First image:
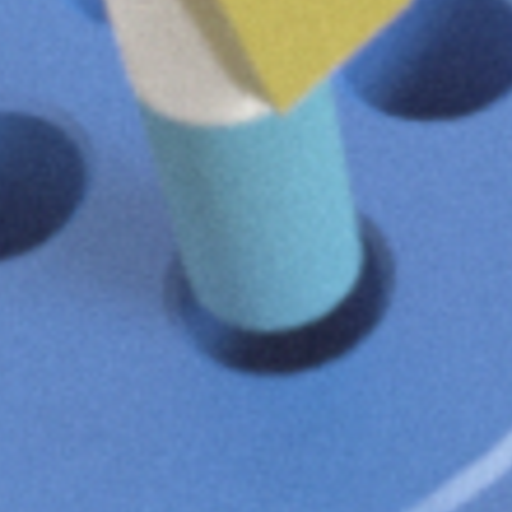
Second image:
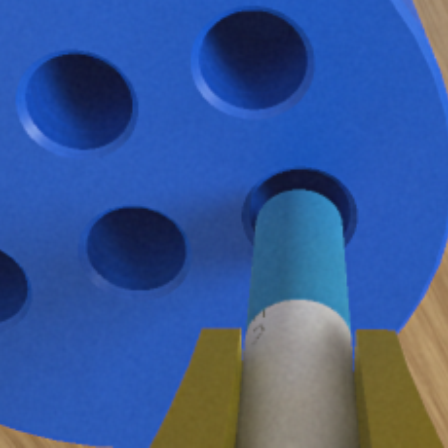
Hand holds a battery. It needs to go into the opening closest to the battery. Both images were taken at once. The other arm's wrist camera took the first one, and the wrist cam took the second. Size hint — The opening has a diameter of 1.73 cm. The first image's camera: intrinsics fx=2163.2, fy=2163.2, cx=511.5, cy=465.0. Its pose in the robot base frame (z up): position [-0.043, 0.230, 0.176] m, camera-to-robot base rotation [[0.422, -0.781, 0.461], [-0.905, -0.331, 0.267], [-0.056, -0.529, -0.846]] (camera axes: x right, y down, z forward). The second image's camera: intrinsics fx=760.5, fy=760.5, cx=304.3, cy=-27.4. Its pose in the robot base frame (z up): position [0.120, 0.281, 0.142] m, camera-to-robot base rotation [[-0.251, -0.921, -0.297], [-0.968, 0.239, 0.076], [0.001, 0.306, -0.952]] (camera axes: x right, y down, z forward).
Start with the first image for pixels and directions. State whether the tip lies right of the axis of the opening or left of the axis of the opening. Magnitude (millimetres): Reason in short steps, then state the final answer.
Tip at (275, 261), opening at (279, 282)
Gap along the axis ≈ 2.5 mm
Pushed straight in, it lands at (279, 280)
Its miss has a component of 1.1 px right
Scale that way ≈ 12.03 px/mm
Offset = 1.1 / 12.03 = 0.1 mm
Answer: Right, 0.1 mm

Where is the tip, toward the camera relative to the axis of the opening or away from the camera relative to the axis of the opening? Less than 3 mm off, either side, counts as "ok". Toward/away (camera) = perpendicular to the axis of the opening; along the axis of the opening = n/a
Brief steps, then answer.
The first image: tip at (275, 261), opening at (279, 282)
The second image: tip at (299, 225), opening at (299, 217)
Let g be the gap along the axis, d the offset away from the first image's camera, and s the offset to the right in the first image
s ≈ 0.1 mm
In the first image it looks 1.7 mm out along the axis: 0.62 g + 0.79 d = 1.7
In the second image it looks 1.3 mm out along the axis: 0.58 g - 0.47 d - 0.66 s = 1.3
Solving: g = 2.5 mm, d = 0.2 mm
Answer: ok

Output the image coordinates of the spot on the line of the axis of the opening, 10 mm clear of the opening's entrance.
(260, 206)

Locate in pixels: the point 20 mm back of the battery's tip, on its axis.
(235, 98)

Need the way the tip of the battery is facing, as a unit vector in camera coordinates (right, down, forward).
[0.05, 0.53, 0.85]

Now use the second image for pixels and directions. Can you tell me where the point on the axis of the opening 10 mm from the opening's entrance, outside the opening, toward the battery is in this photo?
(299, 256)

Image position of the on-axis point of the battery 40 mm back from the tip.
(297, 440)

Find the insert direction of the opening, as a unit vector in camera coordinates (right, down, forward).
[0.00, -0.31, 0.95]

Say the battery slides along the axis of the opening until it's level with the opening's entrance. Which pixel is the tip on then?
(299, 216)
